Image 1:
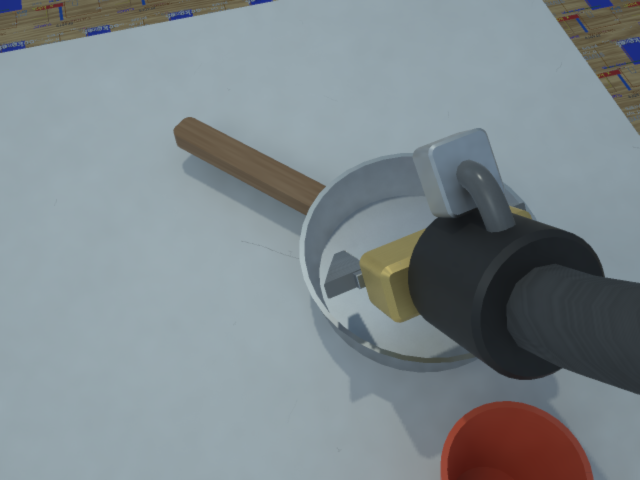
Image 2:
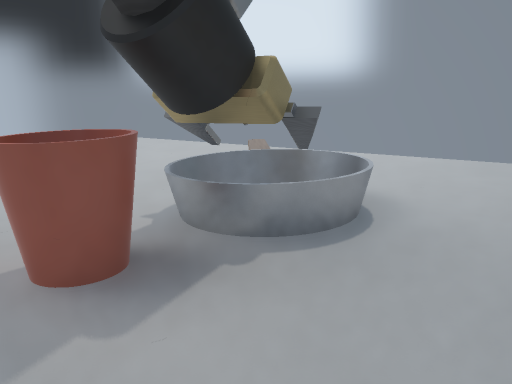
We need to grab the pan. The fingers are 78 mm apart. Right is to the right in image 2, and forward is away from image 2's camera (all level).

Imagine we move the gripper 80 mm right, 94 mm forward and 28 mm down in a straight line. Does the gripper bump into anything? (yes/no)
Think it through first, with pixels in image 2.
Path of the gripper's tip: [258, 144] to [332, 157]
Height above the table: 53 mm to 25 mm
After 55 mm, a finger hits the pan at [250, 150].
Answer: yes
